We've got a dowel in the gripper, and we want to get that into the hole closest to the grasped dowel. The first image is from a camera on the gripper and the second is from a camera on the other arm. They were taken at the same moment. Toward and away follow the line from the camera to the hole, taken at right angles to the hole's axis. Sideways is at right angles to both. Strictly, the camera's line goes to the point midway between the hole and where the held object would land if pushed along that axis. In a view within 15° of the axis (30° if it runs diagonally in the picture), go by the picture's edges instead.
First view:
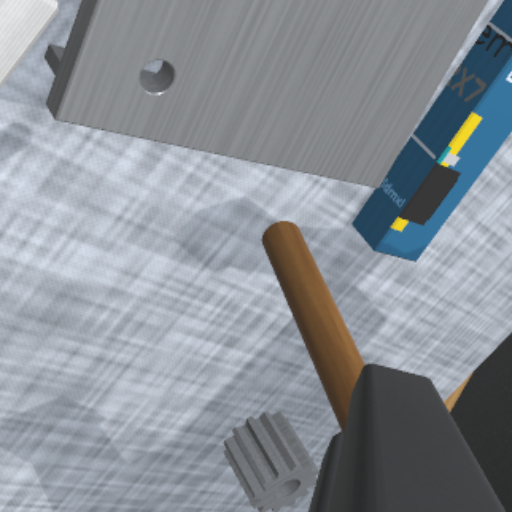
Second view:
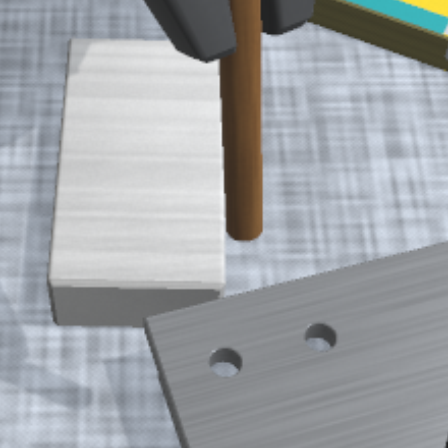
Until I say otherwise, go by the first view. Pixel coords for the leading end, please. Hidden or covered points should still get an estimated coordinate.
[281, 237]
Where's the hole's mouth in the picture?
[157, 77]
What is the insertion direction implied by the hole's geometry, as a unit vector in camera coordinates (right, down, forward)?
[-0.51, -0.65, 0.56]
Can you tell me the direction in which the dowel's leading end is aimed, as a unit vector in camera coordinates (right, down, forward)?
[-0.34, -0.65, 0.68]
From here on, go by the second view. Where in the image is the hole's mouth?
[225, 361]
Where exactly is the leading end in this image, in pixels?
[244, 228]
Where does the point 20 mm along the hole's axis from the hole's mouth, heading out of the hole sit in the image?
[231, 309]
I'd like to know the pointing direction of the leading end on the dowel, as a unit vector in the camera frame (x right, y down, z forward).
[0.04, 0.67, 0.74]
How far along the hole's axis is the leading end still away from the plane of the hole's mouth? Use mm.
47.4 mm
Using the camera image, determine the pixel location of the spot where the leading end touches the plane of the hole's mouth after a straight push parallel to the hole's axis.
[227, 367]
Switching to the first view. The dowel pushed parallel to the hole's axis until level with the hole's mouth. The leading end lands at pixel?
[164, 79]
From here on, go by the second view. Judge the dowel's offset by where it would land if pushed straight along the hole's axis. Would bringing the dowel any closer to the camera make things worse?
Yes
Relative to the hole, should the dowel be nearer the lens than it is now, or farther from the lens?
Farther
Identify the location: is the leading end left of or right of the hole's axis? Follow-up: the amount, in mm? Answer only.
Right, 0.5 mm
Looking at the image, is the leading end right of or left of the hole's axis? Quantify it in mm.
Right, 0.5 mm
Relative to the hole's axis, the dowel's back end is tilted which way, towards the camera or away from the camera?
Away
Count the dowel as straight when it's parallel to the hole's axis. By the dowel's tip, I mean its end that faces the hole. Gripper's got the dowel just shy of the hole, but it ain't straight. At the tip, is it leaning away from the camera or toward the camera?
Toward
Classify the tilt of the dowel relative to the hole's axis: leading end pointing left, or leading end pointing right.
Right
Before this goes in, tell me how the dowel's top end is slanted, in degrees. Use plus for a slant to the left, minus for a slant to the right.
+6°
